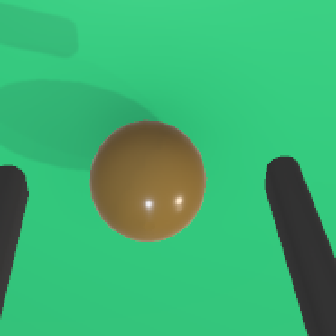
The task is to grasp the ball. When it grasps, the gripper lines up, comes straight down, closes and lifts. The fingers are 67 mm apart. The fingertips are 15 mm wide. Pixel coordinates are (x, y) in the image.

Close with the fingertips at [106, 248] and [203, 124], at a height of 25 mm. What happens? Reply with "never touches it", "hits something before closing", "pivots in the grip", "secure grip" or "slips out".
secure grip
